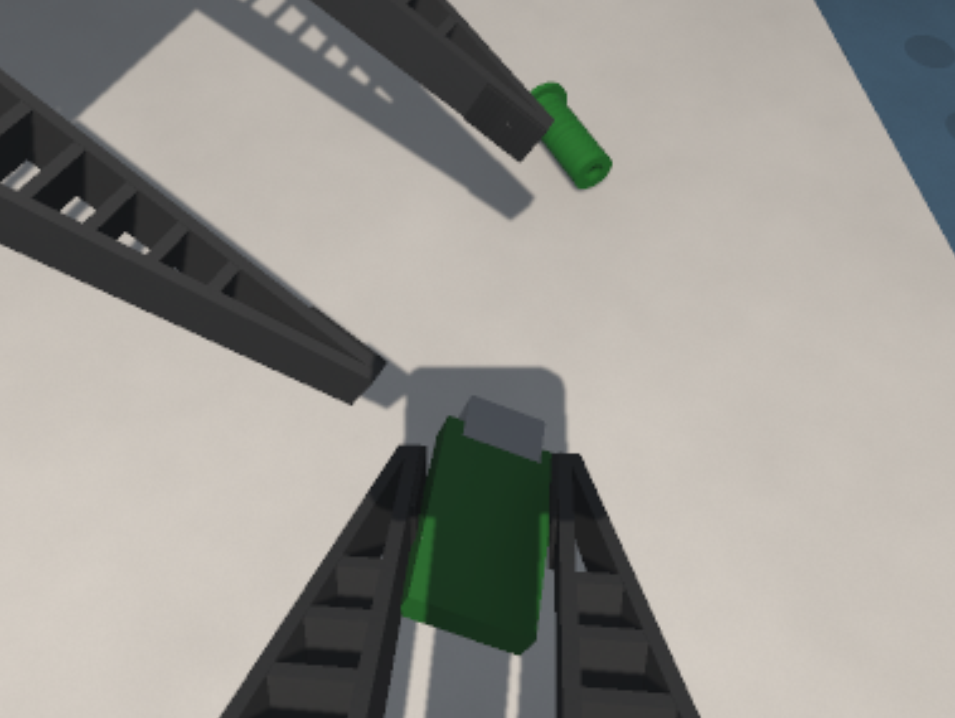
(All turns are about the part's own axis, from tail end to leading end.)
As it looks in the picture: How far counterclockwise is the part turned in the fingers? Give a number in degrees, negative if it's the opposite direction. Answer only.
-21

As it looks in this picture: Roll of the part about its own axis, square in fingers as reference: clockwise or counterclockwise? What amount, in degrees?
clockwise, 21°

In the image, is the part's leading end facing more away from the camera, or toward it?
away

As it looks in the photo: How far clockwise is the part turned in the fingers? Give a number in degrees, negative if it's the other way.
21

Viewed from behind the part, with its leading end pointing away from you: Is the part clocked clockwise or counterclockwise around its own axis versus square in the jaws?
clockwise
